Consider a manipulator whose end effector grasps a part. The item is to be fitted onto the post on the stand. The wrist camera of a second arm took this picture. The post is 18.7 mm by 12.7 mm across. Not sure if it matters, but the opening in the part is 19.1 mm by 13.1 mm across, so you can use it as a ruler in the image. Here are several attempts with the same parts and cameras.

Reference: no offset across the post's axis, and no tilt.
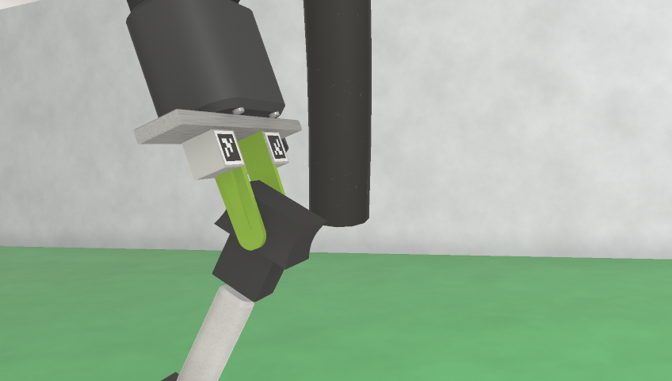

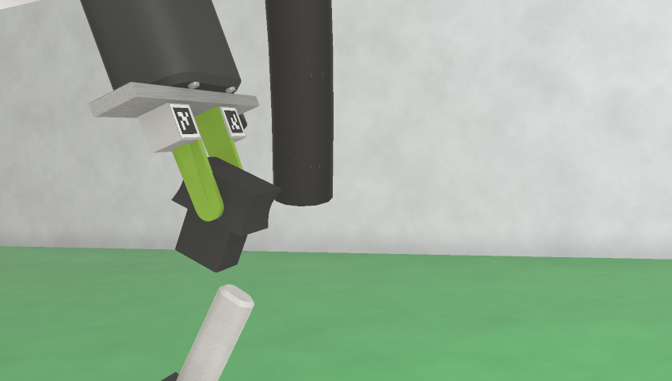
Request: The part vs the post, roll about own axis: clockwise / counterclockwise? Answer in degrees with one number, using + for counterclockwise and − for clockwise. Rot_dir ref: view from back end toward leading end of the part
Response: -1
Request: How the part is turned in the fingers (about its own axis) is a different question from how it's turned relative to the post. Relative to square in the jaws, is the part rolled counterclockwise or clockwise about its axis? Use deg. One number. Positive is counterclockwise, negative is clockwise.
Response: -5
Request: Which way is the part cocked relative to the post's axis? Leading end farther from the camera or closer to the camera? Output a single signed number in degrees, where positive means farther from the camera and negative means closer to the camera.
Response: 0
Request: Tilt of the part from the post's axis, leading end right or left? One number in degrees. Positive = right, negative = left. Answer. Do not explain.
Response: +5
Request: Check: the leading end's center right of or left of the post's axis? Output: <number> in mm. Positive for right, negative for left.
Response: -20.6
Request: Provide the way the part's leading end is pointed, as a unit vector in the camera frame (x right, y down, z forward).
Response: [-0.34, 0.91, 0.23]

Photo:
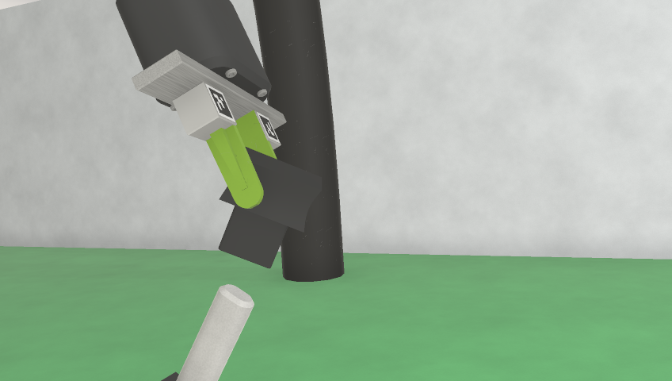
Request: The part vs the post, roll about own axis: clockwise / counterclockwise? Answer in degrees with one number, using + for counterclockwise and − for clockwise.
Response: +24
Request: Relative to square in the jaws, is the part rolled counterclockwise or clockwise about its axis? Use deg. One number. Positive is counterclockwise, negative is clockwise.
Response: +24
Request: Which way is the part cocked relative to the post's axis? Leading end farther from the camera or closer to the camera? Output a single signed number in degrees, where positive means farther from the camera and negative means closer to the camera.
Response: -1
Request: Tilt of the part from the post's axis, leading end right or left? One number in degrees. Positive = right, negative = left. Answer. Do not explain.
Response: +3
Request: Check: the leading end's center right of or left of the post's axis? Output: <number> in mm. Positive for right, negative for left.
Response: -4.5
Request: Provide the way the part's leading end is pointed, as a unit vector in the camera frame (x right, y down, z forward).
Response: [-0.39, 0.90, 0.21]

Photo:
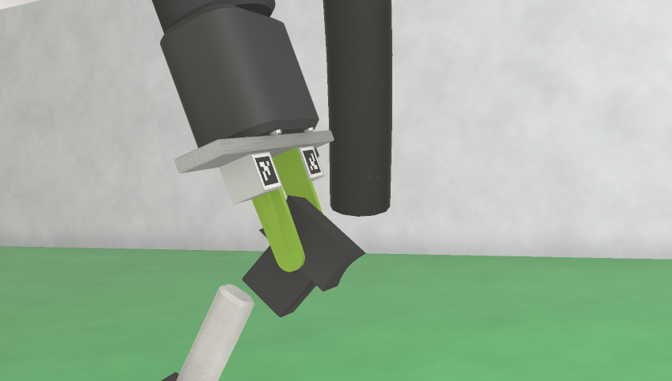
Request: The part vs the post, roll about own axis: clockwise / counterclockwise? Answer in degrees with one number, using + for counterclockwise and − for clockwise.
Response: 0
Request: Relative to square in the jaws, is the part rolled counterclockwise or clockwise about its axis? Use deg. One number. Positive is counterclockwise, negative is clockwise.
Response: -2
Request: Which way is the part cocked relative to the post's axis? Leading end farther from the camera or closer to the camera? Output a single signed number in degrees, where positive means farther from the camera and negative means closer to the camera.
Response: -6
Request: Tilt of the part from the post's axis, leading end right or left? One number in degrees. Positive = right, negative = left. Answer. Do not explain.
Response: -14
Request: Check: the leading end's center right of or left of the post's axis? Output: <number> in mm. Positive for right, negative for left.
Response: +13.0
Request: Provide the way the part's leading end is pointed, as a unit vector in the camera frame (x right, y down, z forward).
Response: [-0.64, 0.76, 0.12]
